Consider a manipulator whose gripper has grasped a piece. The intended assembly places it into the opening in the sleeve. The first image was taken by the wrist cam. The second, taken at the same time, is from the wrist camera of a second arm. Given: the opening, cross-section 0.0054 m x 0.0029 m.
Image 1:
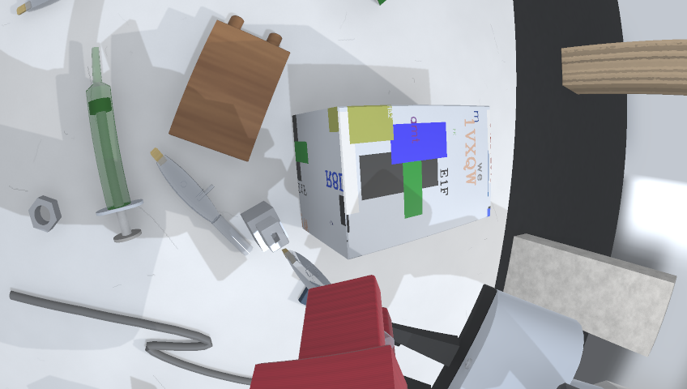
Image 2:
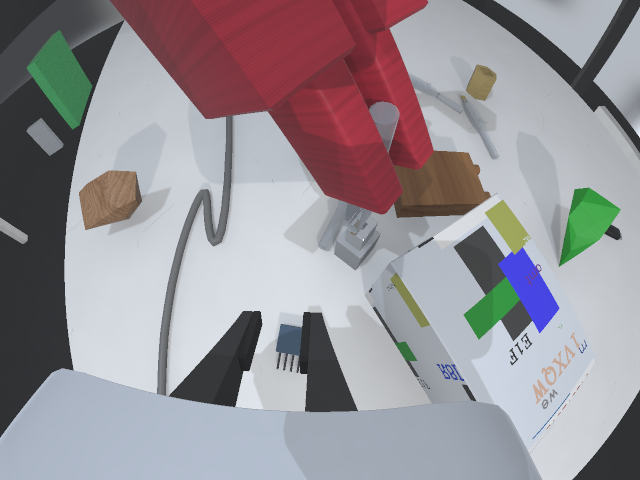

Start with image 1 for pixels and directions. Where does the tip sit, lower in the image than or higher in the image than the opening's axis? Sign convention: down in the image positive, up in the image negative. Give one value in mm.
6
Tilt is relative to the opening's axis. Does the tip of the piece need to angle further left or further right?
Further right
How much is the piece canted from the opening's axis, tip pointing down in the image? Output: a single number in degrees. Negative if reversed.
-5
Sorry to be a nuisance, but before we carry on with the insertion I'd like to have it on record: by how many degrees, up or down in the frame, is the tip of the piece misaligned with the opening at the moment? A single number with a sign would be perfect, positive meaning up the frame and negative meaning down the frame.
+5°
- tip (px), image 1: (284, 251)
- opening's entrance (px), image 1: (275, 237)
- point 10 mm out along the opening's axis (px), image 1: (281, 243)
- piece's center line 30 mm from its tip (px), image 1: (313, 279)
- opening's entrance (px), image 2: (363, 225)
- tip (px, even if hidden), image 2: (355, 232)
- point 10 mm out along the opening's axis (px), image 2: (366, 215)
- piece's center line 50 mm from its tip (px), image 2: (369, 175)
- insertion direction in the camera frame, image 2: [-0.01, 0.39, 0.92]
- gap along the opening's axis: 4 mm
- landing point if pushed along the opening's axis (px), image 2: (354, 235)
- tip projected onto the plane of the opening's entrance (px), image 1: (282, 248)
